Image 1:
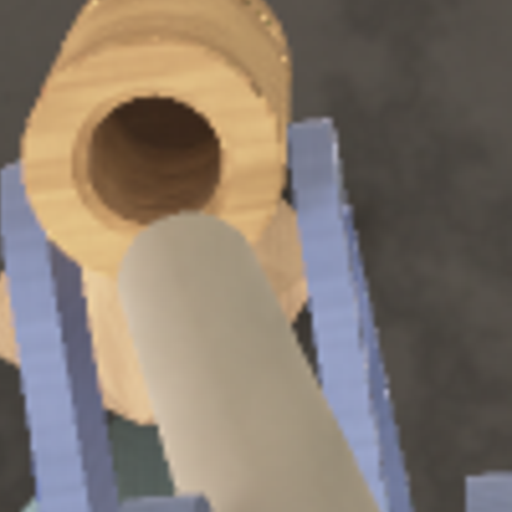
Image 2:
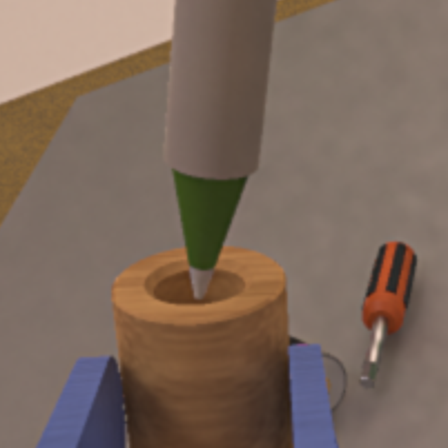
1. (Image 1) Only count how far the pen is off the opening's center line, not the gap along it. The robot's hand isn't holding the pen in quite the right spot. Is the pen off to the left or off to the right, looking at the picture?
It's off to the right.

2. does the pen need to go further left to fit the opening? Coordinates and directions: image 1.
yes

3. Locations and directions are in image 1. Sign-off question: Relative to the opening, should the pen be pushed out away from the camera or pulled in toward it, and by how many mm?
In toward the camera, 4.5 mm

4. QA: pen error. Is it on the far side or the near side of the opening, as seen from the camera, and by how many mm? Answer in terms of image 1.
Far side, 4.5 mm

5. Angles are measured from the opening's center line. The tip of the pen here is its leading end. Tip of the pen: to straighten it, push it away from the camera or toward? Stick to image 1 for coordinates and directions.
Toward

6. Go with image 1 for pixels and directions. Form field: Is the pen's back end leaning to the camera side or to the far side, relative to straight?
The back end leans 3° to the camera side.

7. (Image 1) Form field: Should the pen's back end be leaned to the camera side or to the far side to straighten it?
The back end should be leaned 3° to the far side.

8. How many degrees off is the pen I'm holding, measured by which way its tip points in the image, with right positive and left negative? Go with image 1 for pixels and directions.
-8°

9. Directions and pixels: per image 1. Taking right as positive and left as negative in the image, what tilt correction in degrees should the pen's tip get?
8°

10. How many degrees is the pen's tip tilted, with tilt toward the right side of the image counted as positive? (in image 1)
-8°
